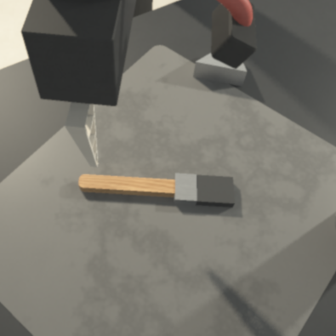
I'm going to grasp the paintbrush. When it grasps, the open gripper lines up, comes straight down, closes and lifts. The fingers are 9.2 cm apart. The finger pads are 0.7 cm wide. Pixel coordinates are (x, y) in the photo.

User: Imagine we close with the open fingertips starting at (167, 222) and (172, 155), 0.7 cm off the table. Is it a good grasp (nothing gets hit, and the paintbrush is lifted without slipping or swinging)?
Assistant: Yes
